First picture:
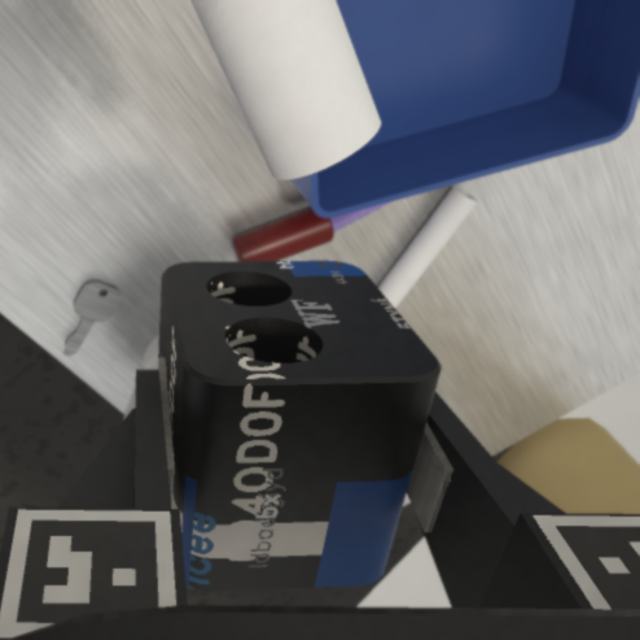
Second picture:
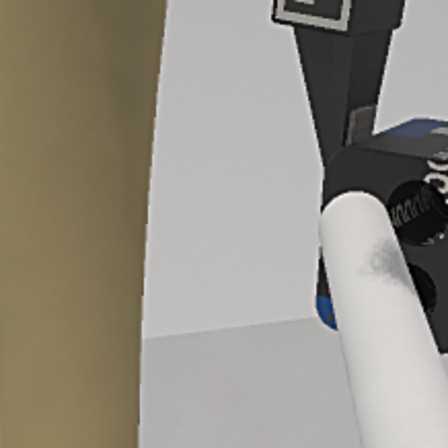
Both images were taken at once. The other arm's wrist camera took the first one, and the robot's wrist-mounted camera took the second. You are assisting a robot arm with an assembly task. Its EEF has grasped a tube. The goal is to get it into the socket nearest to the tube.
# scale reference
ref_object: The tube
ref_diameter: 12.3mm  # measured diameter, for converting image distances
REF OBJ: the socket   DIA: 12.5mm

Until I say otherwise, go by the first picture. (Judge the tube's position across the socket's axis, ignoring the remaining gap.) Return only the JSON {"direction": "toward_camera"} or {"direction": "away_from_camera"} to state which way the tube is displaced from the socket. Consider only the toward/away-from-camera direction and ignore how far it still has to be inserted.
{"direction": "toward_camera"}

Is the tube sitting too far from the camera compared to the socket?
No

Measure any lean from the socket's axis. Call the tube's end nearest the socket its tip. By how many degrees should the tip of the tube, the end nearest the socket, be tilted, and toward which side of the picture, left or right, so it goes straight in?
30° to the left
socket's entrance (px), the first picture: (273, 339)
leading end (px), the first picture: (323, 147)
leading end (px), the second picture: (353, 227)
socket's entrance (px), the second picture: (416, 213)
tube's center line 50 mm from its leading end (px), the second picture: (387, 345)
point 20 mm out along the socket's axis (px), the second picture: (373, 238)
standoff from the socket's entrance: 24.8 mm
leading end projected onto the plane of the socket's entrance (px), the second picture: (409, 197)
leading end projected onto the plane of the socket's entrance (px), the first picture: (292, 349)

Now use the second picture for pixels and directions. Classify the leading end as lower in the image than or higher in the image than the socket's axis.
higher

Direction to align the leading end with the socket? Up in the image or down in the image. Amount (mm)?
down, 3.3 mm
